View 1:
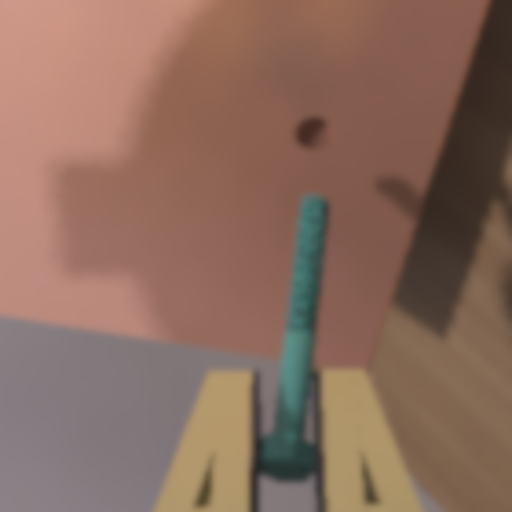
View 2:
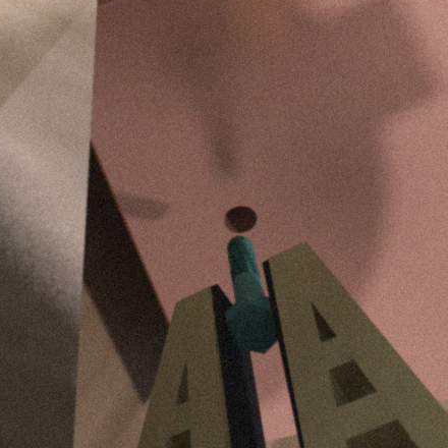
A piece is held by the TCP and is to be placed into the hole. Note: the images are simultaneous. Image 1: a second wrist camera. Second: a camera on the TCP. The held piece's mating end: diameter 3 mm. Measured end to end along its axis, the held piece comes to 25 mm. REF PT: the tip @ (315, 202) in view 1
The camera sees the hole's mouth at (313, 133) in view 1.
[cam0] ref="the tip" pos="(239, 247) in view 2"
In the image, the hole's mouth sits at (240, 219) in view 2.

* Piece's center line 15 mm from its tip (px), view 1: (298, 352)
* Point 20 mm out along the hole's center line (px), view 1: (320, 272)
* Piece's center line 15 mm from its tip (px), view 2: (248, 289)
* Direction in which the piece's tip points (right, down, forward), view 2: [0.05, -0.24, 0.97]
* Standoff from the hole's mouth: 8.1 mm
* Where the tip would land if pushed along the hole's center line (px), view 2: (232, 207)
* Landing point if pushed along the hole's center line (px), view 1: (313, 150)

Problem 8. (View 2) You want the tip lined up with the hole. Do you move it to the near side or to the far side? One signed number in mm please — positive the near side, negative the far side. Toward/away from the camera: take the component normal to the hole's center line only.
-2.0

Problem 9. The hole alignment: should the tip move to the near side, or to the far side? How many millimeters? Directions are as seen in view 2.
2.0 mm to the far side

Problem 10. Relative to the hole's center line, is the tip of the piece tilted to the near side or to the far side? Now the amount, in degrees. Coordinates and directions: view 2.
21.3° to the far side

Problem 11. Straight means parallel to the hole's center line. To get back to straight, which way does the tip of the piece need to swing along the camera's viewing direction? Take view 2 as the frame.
Toward the camera

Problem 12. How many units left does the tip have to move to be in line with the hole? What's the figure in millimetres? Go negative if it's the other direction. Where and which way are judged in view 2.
-0.7

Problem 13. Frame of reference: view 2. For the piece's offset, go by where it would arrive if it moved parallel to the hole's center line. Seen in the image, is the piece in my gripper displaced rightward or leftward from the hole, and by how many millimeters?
Leftward, 0.7 mm

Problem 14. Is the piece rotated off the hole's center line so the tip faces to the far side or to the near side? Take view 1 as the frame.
Near side
